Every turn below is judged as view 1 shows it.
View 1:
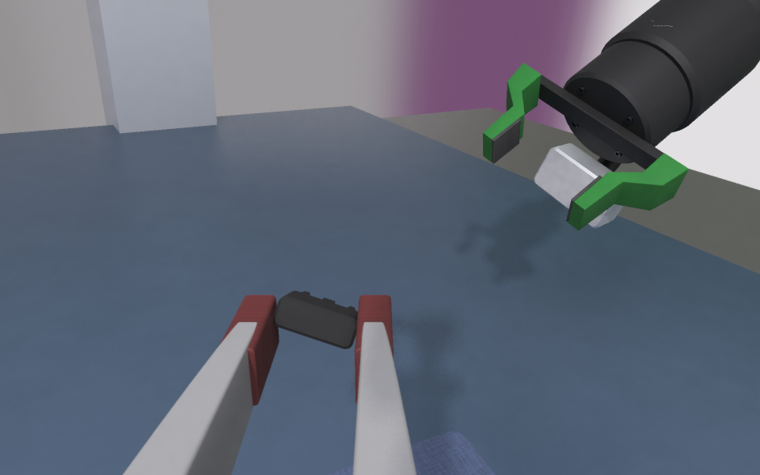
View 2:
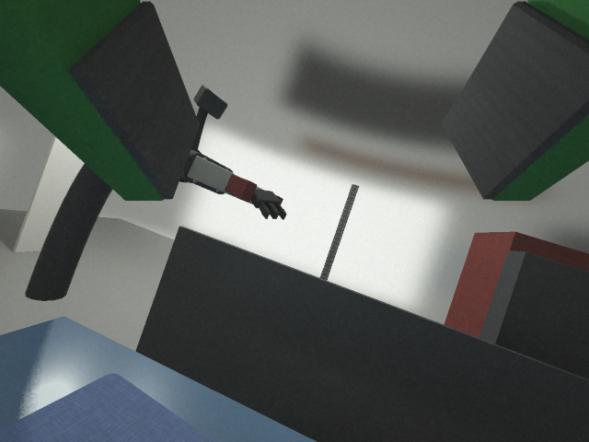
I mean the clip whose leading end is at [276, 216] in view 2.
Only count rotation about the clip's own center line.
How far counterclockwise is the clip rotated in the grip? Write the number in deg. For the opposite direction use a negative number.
-18
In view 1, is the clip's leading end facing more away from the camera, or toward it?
away
